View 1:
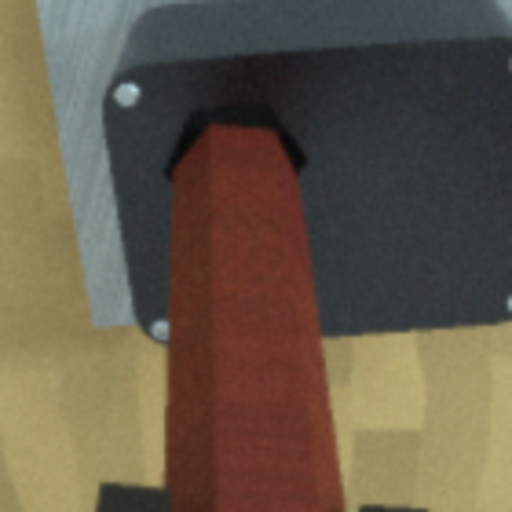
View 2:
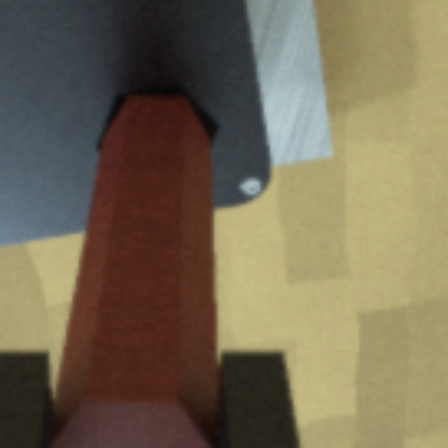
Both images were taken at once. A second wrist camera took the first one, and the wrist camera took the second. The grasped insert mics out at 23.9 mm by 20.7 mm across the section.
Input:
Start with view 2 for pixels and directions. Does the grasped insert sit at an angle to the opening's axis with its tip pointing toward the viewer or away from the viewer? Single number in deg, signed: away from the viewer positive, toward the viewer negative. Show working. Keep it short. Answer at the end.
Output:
If it were straight, the grasped insert would be seen about 31° from end-on
It's seen about 25° from end-on
Its rear end leans 31 - 25 = 6° toward the viewer, so its tip points away from the viewer
=> +6
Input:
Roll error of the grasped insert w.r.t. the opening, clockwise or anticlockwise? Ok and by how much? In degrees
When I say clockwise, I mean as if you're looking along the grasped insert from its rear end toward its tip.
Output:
12 deg clockwise
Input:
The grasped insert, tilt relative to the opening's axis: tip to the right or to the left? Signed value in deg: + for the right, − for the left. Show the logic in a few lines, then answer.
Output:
Tip at (156, 139)
50 mm back along its center line: (147, 258)
If it were straight, that would be at (163, 281)
The difference has a component of 14.4 px to the left
At about 5.6 px/mm, that's 14.4 / 5.6 = 2.6 mm
Its rear end leans asin(2.6 / 50) = 3° that way, so its tip points to the right
=> +3
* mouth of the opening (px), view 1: (235, 165)
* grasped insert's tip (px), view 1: (236, 175)
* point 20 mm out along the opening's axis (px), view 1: (233, 209)
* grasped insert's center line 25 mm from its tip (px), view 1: (240, 246)
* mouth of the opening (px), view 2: (157, 137)
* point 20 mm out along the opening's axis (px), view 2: (160, 186)
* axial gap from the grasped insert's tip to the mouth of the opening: 2.5 mm
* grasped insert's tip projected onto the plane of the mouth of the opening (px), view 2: (156, 134)
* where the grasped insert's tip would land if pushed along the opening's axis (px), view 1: (236, 170)
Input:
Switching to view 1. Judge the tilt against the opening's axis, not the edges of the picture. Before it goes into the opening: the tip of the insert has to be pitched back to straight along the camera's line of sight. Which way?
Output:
Away from the lens
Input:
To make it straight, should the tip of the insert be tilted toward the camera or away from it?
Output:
The tip should be tilted 6° away from the camera.
